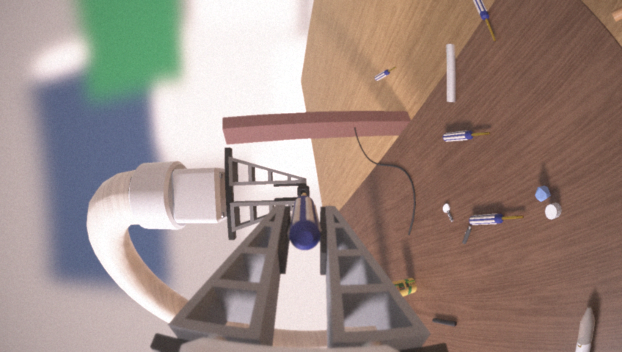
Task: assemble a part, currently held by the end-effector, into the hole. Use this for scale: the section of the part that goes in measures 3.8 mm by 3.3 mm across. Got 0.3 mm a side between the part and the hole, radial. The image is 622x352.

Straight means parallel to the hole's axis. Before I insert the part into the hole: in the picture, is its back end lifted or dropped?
Dropped

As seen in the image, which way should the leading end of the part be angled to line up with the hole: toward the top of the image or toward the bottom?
bottom

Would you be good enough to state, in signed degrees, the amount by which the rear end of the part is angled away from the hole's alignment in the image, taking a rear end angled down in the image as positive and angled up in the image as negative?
+6°
